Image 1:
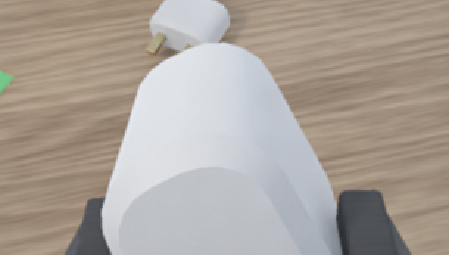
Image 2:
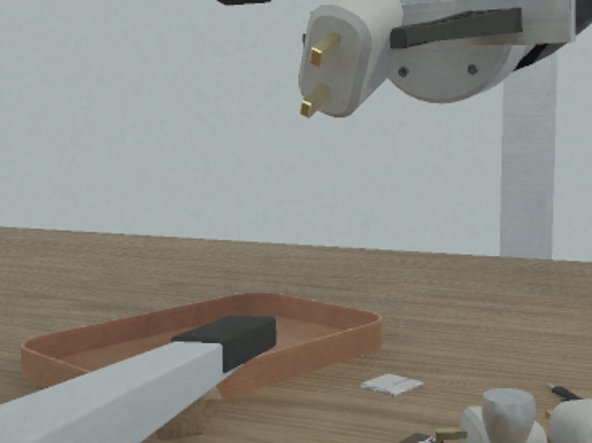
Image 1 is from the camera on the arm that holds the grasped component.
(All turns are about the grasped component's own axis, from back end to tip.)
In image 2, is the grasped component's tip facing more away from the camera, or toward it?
Toward
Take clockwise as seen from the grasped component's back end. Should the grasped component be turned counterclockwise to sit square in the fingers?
No
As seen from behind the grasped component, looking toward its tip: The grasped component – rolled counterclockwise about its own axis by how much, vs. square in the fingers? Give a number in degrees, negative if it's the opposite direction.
27
